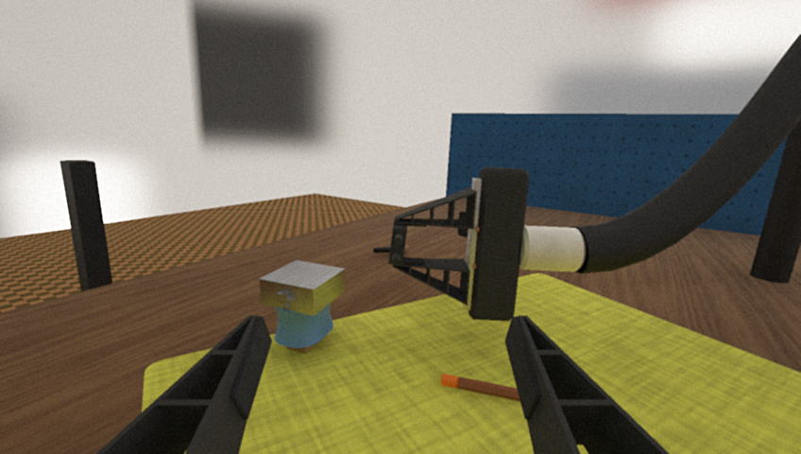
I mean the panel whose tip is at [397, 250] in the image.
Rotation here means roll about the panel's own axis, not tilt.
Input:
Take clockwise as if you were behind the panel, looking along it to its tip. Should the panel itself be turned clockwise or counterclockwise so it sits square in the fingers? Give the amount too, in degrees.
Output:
clockwise, 4.7 deg

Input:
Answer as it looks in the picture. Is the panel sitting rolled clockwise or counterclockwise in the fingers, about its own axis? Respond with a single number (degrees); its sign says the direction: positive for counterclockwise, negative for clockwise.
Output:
-4.7

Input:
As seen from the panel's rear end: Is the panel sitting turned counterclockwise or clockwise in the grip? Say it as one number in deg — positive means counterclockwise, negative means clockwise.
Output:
4.7

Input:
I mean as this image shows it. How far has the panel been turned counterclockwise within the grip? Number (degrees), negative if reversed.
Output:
-4.7
